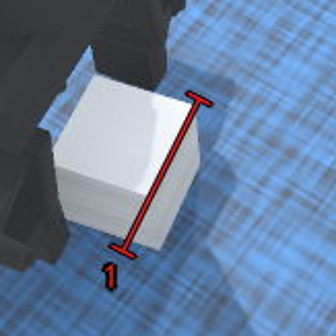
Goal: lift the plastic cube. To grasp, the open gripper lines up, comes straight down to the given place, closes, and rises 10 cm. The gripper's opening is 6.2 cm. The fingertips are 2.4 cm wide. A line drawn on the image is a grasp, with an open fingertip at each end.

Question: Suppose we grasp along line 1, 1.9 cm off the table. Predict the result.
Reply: It's held firmly, and lifts cleanly.
